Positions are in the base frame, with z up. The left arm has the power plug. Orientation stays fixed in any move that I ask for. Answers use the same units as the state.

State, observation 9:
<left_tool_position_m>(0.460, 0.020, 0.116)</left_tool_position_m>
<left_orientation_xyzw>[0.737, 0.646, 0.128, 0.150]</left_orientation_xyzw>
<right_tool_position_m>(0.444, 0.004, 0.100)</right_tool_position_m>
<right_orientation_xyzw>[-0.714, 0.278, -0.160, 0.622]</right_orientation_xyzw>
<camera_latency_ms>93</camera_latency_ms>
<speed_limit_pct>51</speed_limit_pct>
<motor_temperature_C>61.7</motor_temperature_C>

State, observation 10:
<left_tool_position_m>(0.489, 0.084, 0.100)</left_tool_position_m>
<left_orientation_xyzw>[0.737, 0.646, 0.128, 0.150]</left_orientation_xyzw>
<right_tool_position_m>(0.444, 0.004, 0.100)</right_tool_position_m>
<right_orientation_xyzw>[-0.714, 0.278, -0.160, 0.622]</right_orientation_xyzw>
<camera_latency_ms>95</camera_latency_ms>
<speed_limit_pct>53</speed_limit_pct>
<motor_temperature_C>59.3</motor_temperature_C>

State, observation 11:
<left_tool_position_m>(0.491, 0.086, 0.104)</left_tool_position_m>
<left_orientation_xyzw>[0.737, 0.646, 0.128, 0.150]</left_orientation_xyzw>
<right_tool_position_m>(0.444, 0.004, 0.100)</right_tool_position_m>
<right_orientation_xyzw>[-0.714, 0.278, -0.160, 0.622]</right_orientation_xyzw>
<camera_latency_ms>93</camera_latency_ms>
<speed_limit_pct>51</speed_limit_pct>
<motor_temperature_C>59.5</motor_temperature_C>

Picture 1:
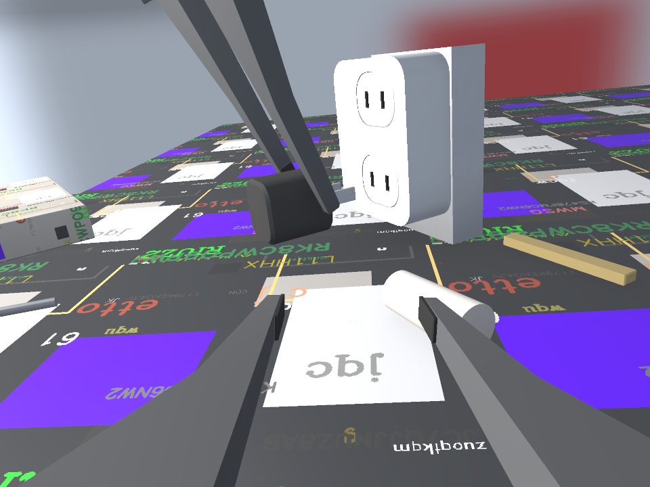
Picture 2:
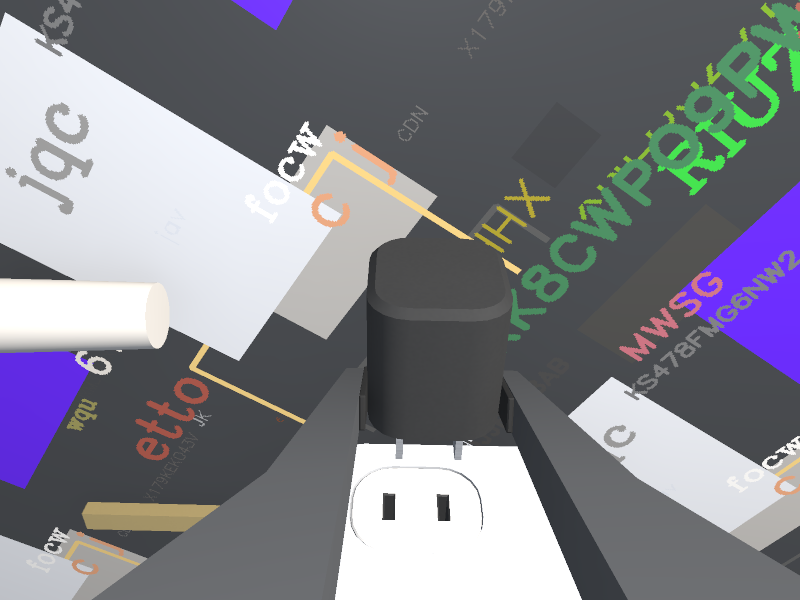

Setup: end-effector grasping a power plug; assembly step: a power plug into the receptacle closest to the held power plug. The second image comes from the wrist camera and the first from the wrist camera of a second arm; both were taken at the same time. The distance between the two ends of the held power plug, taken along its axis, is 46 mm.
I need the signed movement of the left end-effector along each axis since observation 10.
(0.002, 0.002, 0.004)
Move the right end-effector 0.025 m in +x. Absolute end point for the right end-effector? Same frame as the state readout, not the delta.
(0.469, 0.004, 0.100)
